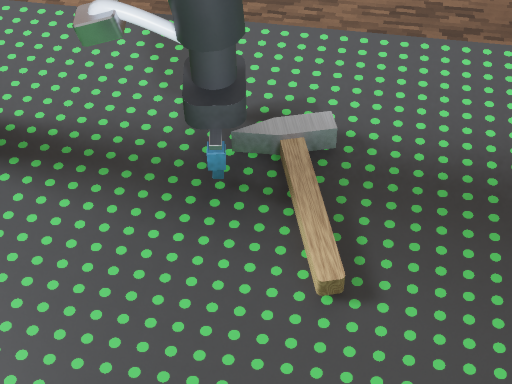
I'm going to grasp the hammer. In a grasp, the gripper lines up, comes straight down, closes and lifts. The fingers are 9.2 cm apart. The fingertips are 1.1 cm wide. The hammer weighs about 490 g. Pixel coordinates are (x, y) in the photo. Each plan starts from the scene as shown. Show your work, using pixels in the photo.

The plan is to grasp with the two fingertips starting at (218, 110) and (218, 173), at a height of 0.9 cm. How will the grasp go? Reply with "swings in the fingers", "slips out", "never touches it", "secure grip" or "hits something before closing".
Way in: clear.
Between the pads: nothing. They close 0.8 cm to the side of it.
Answer: never touches it

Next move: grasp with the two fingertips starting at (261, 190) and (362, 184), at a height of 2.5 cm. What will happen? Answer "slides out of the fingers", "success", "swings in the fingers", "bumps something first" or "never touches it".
Way in: clear.
Between the pads: nothing. They close 0.6 cm short of it.
Answer: never touches it
